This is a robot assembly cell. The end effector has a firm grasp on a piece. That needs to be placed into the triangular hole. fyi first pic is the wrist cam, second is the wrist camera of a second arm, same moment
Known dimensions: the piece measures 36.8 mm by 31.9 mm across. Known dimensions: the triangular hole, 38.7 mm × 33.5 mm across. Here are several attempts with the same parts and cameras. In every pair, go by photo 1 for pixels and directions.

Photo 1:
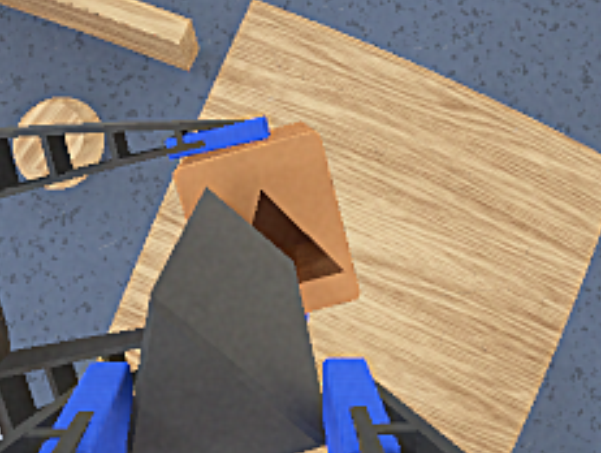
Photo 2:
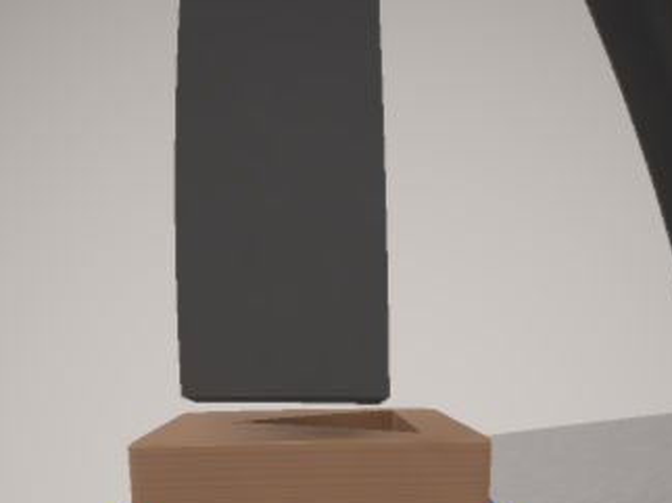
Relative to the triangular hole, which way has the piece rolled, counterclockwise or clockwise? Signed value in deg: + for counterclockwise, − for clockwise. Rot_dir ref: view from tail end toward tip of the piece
3.2
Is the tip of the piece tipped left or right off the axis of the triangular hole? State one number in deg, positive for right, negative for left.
0.5
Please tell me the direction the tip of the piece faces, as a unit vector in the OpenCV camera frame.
[0.01, -0.34, 0.94]

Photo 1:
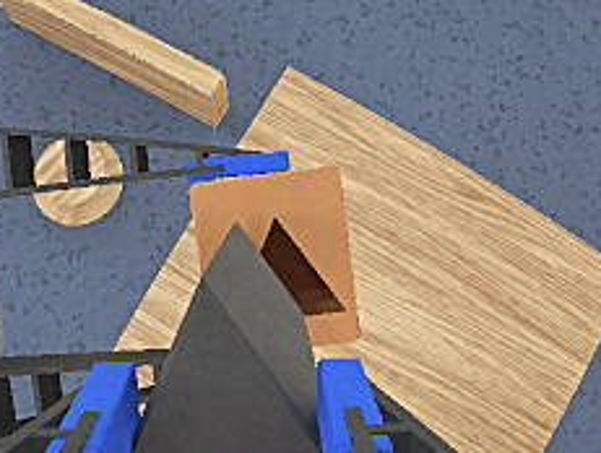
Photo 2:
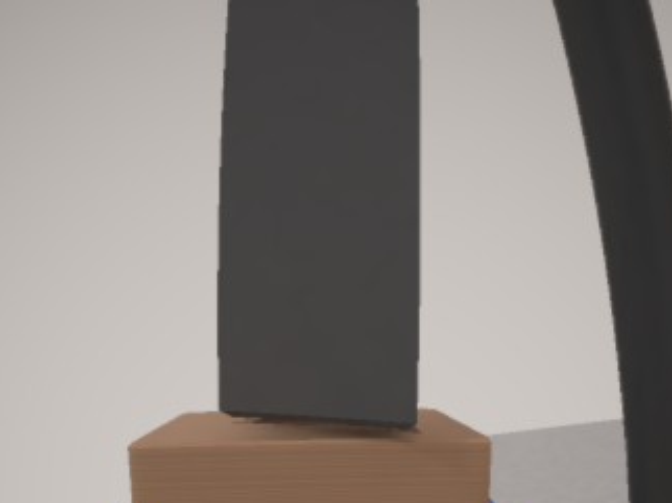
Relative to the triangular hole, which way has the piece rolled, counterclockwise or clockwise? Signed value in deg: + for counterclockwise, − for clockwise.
-2.1
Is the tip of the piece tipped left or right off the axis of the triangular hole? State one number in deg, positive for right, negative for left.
-0.2
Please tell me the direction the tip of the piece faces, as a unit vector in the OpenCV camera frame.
[0.03, -0.25, 0.97]

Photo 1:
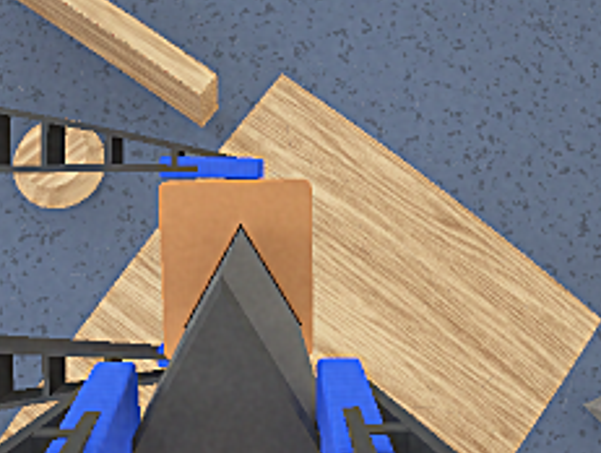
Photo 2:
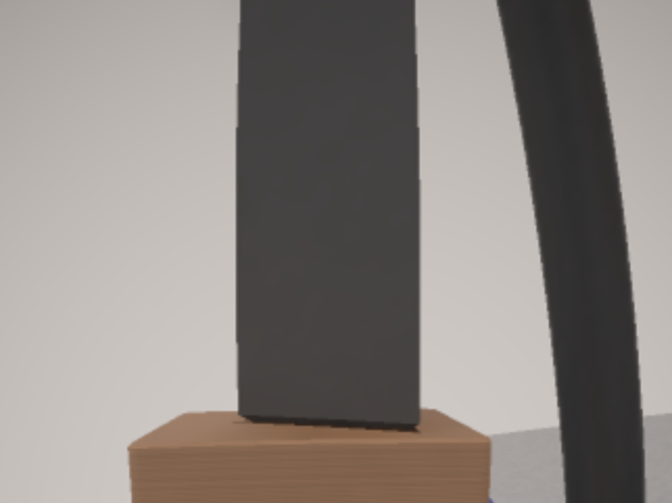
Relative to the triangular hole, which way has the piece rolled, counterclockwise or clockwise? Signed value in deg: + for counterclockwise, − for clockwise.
0.0
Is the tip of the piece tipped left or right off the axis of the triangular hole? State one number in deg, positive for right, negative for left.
0.0
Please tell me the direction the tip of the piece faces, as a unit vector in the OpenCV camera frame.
[0.02, -0.23, 0.97]
